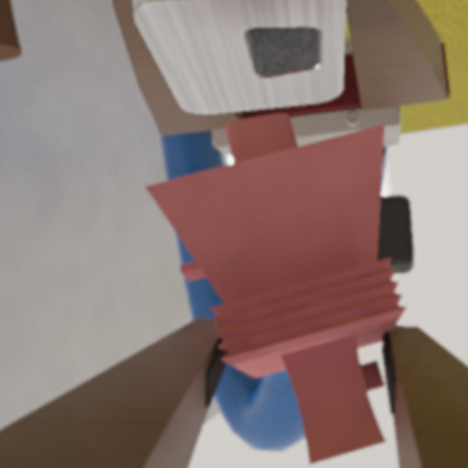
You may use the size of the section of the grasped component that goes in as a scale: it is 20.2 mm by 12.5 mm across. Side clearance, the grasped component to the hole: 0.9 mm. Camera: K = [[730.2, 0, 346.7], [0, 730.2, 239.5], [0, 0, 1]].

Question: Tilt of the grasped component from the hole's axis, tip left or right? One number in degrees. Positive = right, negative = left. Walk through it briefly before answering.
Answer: Tip at (260, 134)
50 mm back along its center line: (327, 379)
If it were straight, that would be at (286, 388)
The difference has a component of 41.8 px right
At about 5.41 px/mm, that's 41.8 / 5.41 = 7.7 mm
Its tail end leans asin(7.7 / 50) = 9° that way, so its tip points left
Final answer: -9
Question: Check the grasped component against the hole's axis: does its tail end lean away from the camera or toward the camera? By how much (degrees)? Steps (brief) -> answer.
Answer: If it were straight, the grasped component would be seen about 70° from end-on
It's seen about 67° from end-on
Its tail end leans 70 - 67 = 3° toward the camera, so its tip points away from the camera
Final answer: Toward, 3°
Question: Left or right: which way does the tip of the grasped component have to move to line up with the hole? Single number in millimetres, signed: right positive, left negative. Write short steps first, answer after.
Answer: Tip at (260, 134), hole at (285, 52)
Gap along the axis ≈ 16.5 mm
Pushed straight in, it lands at (252, 58)
Its miss has a component of 33.2 px left
Scale that way ≈ 4.92 px/mm
Offset = 33.2 / 4.92 = 6.7 mm
Final answer: 6.7
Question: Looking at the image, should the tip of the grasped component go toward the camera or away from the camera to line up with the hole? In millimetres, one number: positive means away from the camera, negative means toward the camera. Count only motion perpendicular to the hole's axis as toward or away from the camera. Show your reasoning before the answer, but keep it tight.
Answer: Tip at (260, 134), hole at (285, 52)
Gap along the axis ≈ 16.5 mm
Pushed straight in, it lands at (252, 58)
Its miss has a component of 3.3 px away from the camera
Scale that way ≈ 2.23 px/mm
Offset = 3.3 / 2.23 = 1.5 mm
Final answer: -1.5
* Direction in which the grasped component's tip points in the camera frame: [-0.27, -0.93, 0.23]
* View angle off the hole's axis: 64°
